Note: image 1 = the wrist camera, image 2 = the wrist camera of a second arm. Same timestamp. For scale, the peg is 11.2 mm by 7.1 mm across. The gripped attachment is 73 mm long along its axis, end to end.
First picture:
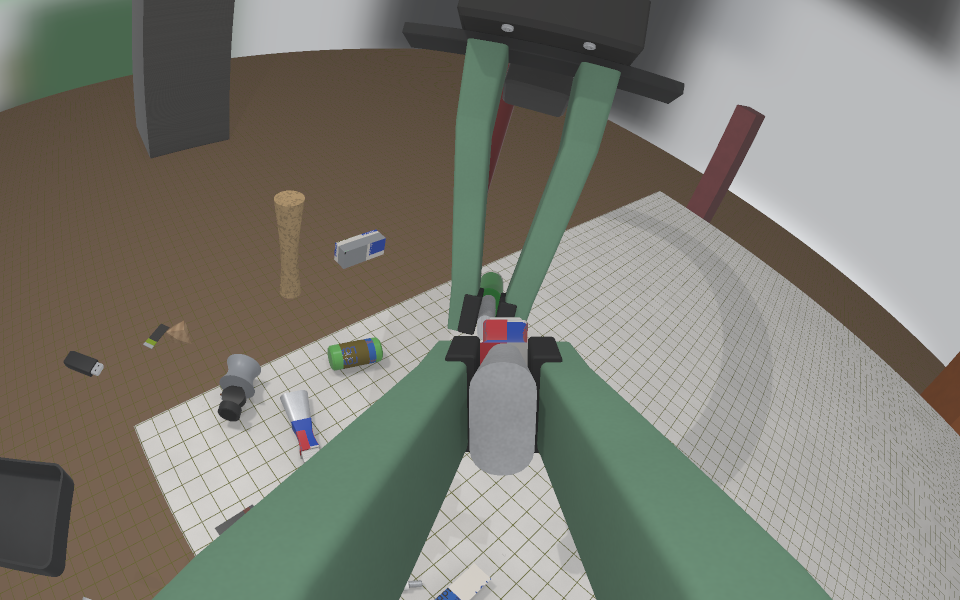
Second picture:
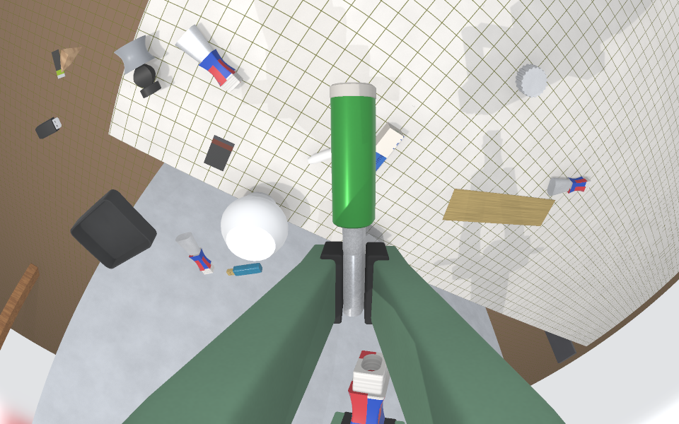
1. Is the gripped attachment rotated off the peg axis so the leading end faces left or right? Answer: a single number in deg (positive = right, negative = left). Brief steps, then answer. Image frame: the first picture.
Leading end at (505, 338)
50 mm back along its center line: (503, 385)
If it were straight, that would be at (504, 401)
The difference has a component of 2.2 px left
At about 3.77 px/mm, that's 2.2 / 3.77 = 0.6 mm
Its rear end leans asin(0.6 / 50) = 1° that way, so its leading end points right
Final answer: 1
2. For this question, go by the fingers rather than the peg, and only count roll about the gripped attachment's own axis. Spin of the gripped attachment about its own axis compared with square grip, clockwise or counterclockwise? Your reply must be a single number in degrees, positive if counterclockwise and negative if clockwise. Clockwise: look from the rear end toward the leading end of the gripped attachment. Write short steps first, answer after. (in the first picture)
Across its leading end, its midline runs from (489, 338) to (521, 339)
Square in the fingers, that would run from (489, 338) to (521, 339)
So it's rolled about 0°
Final answer: 0
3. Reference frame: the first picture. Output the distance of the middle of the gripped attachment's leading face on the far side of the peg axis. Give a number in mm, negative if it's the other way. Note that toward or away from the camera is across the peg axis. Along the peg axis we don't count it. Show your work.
The first picture: leading end at (505, 338), peg at (485, 328)
The second picture: leading end at (371, 362), peg at (354, 308)
Let g be the gap along the axis, d the offset away from the first picture's camera, and s the offset to the right in the first picture
s ≈ 8.2 mm
In the first picture it looks 2.8 mm out along the axis: 0.32 g + 0.95 d - 0.06 s = 2.8
In the second picture it looks 22.5 mm out along the axis: 0.84 g - 0.53 d + 0.08 s = 22.5
Solving: g = 23.2 mm, d = -4.4 mm
Final answer: -4.4
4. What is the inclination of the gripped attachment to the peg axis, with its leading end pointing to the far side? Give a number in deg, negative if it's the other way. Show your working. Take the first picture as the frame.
If it were straight, the gripped attachment would be seen about 20° from end-on
It's seen about 14° from end-on
Its rear end leans 20 - 14 = 6° to the near side, so its leading end points to the far side
Final answer: 6
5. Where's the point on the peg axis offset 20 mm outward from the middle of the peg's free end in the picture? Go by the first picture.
(482, 344)
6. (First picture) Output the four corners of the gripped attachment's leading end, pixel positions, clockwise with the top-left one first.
(489, 317), (522, 317), (521, 359), (488, 359)
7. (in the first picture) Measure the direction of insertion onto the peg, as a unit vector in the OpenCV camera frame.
[0.05, -0.25, 0.97]
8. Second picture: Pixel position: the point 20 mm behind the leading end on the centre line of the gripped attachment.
(368, 397)
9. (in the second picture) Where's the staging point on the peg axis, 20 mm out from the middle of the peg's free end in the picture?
(353, 348)
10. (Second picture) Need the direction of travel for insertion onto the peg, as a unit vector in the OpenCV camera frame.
[-0.01, -0.97, -0.25]
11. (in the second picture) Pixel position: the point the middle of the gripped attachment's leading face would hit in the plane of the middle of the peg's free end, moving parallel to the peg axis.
(374, 316)
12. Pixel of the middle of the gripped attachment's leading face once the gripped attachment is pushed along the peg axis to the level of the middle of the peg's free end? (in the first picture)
(505, 320)
